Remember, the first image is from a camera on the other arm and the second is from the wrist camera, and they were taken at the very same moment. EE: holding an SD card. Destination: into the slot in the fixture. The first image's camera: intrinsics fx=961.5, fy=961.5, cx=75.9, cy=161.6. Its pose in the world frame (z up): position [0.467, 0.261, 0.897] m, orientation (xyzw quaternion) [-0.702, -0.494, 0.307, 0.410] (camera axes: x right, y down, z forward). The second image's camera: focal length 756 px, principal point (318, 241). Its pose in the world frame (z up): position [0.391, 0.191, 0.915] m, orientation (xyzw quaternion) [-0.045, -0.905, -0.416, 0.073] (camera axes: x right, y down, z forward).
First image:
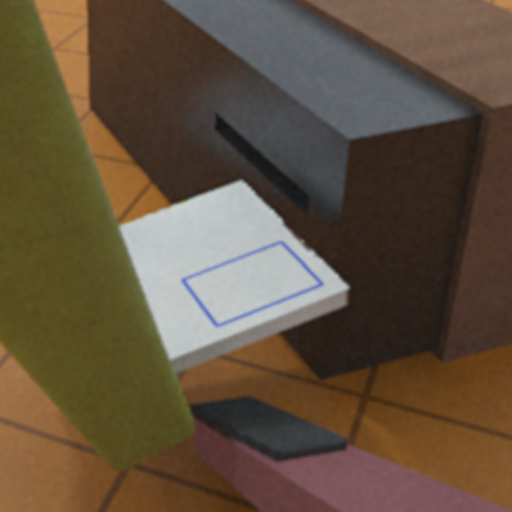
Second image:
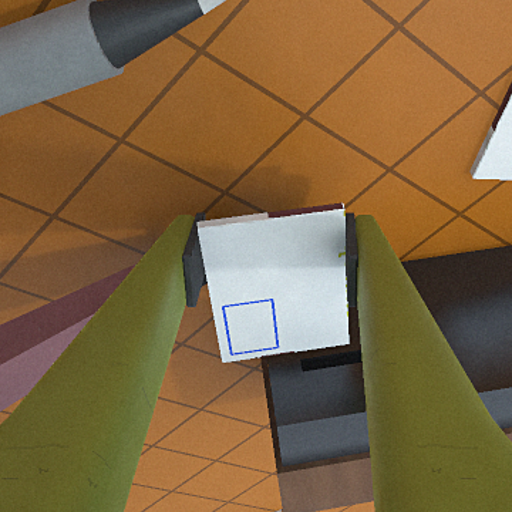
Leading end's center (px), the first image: (292, 236)
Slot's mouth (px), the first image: (257, 160)
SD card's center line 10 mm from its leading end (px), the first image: (213, 266)
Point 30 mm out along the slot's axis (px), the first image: (33, 203)
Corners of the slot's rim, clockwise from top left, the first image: (215, 111), (309, 196), (307, 216), (214, 130)
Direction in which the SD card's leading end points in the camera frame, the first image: [0.93, -0.33, 0.18]
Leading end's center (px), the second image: (285, 349)
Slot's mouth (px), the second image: (364, 355)
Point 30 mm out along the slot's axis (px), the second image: (368, 256)
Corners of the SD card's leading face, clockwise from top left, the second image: (221, 355), (347, 336), (349, 344), (222, 363)
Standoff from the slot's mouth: 3.5 mm
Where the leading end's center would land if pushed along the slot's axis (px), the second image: (286, 359)
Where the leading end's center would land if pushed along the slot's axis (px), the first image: (318, 230)

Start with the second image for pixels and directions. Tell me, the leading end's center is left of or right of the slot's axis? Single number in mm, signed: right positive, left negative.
-15.0

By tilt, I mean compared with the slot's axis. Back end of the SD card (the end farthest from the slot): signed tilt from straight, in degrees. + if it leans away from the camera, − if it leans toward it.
10.2°

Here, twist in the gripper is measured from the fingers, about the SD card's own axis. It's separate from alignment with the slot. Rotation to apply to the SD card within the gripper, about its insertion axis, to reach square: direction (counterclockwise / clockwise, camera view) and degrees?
clockwise, 9.2°

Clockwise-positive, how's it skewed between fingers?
-9.2°

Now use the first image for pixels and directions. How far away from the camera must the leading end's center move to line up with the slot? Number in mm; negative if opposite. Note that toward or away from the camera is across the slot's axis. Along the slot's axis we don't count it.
11.3

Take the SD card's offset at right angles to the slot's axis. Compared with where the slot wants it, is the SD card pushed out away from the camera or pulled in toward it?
Pulled in

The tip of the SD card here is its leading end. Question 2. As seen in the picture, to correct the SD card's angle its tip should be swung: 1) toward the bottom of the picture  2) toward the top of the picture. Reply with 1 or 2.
1

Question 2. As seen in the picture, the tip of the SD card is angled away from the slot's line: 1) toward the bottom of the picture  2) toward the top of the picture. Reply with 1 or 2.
2
